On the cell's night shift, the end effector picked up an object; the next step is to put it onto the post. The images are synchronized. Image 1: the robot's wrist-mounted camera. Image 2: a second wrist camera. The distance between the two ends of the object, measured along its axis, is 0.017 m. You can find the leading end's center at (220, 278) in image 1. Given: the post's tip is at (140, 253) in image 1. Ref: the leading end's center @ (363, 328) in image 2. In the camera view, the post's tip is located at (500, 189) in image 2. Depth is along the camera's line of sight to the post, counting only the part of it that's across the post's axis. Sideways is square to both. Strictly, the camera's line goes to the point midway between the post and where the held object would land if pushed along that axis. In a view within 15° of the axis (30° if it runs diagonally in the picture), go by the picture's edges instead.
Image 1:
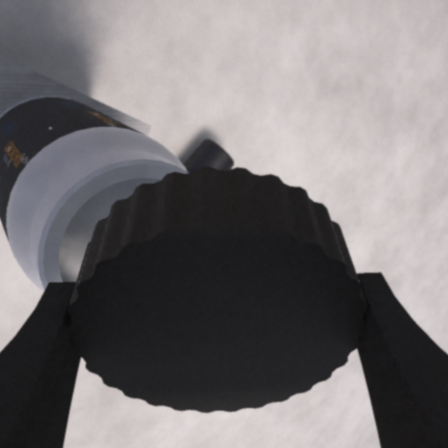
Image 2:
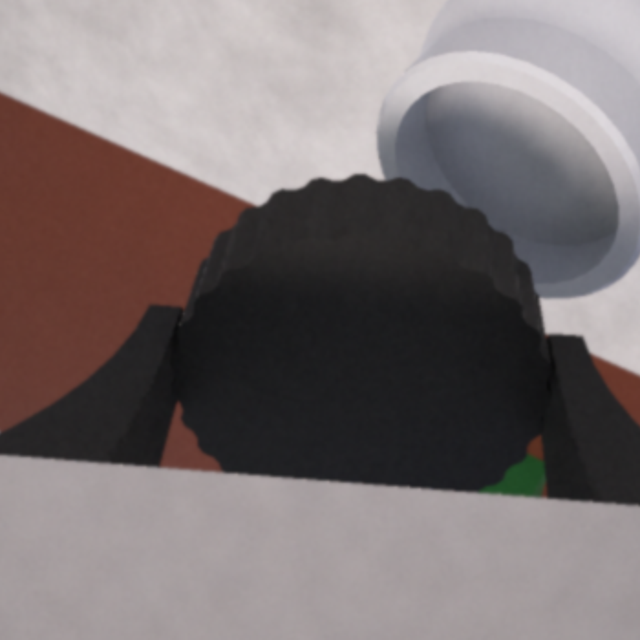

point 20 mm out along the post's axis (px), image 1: (169, 283)
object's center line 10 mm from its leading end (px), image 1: (221, 312)
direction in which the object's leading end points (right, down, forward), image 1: [-0.08, -0.67, 0.74]
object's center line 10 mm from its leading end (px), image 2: (360, 367)
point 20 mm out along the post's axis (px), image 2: (445, 259)
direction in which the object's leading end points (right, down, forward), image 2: [0.08, -0.61, 0.79]
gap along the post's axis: 35.4 mm
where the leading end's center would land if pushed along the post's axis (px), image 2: (464, 202)
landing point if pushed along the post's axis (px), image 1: (159, 226)

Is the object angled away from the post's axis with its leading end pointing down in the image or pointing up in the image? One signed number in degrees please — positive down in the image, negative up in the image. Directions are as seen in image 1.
-32

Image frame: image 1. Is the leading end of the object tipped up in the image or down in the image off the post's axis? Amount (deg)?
32 degrees up

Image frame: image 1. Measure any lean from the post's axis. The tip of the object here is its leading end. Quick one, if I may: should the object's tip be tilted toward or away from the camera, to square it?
Toward

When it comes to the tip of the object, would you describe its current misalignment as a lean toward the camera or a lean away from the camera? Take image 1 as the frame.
Away

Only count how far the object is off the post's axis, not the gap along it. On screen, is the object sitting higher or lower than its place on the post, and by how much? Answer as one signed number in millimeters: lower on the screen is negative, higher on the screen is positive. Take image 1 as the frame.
+9.2 mm

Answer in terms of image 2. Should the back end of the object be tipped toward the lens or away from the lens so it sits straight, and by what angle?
Away from the lens, 25°
